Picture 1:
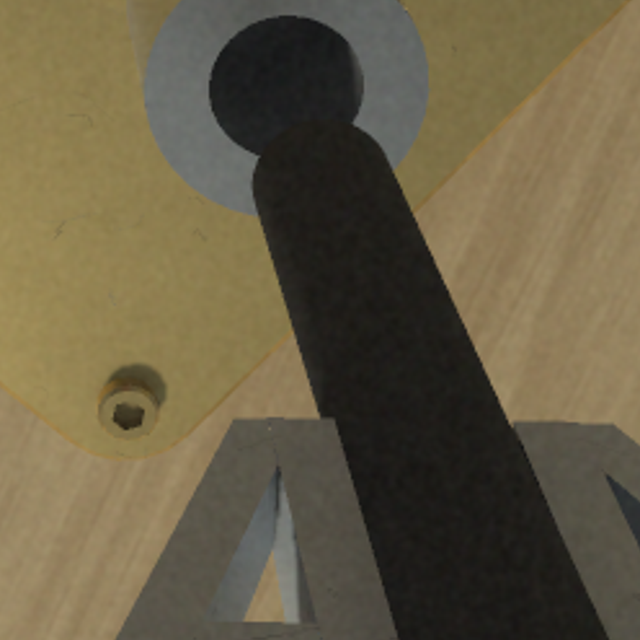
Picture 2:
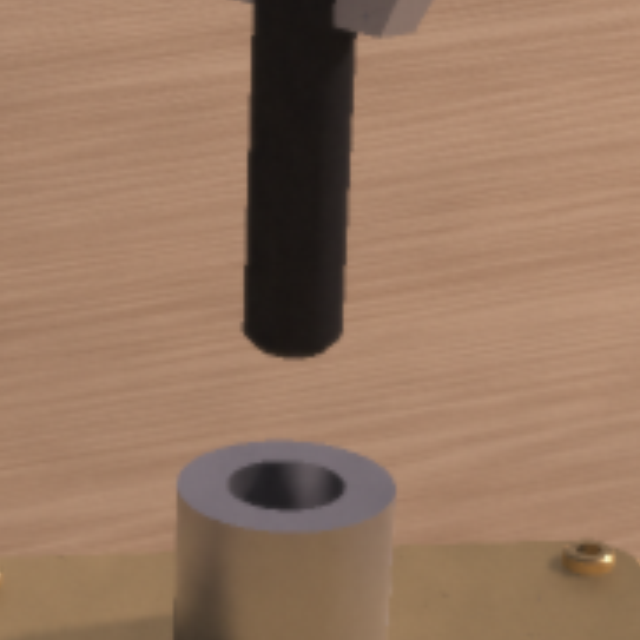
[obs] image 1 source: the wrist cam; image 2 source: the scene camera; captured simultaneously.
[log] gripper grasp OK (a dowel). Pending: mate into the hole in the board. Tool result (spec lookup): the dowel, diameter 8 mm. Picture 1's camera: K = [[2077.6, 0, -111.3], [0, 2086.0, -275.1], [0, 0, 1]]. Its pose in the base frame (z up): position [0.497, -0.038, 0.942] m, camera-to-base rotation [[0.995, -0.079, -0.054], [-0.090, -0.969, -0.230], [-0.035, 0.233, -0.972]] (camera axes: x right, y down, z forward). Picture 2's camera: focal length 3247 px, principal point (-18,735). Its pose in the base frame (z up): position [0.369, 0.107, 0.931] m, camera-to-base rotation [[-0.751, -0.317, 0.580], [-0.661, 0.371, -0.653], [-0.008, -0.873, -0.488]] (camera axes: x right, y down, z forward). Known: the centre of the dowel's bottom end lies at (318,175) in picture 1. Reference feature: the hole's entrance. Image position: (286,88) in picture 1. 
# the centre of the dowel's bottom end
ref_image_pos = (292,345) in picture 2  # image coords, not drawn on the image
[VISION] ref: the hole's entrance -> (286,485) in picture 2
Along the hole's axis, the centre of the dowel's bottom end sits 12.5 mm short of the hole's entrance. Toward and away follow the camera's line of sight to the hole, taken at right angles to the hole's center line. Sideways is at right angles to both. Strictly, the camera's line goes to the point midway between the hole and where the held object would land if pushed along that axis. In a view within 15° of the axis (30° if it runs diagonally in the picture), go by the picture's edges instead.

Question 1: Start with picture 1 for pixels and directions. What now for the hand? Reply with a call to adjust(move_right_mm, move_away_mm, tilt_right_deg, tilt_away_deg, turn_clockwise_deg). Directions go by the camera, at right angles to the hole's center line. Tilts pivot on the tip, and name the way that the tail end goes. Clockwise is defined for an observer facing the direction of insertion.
adjust(0.0, 0.0, 0, 0, 0)
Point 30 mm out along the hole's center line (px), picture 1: (377,330)
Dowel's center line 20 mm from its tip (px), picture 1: (387,357)
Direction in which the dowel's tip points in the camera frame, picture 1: [0.03, -0.23, 0.97]
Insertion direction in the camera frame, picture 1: [0.03, -0.23, 0.97]
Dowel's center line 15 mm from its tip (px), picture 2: (298,167)
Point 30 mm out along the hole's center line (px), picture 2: (300,137)
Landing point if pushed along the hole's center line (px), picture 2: (286,485)
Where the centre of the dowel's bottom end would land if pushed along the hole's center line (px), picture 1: (286,88)
